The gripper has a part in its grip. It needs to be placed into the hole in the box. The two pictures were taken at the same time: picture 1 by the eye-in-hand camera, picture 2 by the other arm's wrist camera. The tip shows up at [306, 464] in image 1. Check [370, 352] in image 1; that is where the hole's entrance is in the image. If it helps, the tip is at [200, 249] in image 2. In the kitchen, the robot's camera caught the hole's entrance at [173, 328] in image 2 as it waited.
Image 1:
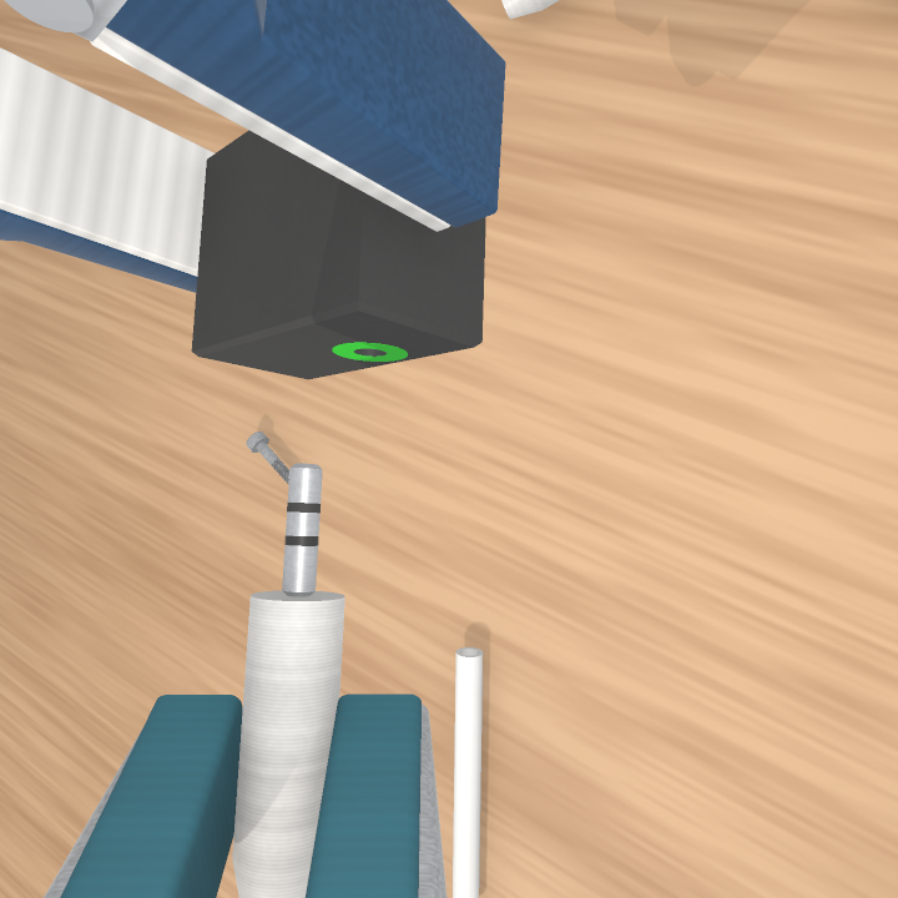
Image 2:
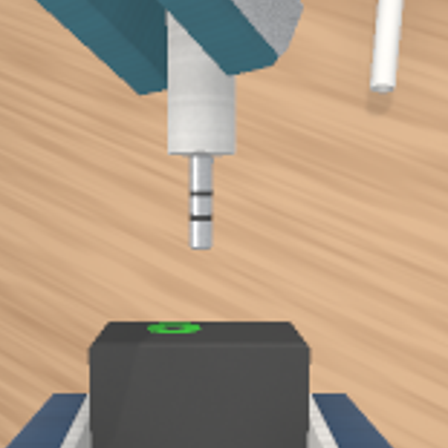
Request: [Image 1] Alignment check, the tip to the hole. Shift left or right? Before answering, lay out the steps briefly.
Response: Tip at [306, 464], hole at [370, 352]
Gap along the axis ≈ 12.8 mm
Pushed straight in, it lands at [313, 349]
Its miss has a component of 57.1 px left
Scale that way ≈ 9.12 px/mm
Offset = 57.1 / 9.12 = 6.3 mm
Final answer: right
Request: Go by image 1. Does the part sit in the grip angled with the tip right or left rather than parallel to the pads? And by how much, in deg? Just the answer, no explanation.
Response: 2° right
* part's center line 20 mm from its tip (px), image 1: [295, 653]
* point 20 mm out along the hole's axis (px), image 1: [361, 532]
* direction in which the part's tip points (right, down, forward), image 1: [0.04, -0.99, 0.11]
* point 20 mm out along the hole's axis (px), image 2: [173, 200]
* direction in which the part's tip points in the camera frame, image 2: [0.00, 0.99, 0.12]
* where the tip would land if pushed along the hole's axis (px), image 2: [200, 334]
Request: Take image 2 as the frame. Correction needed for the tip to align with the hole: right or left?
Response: left
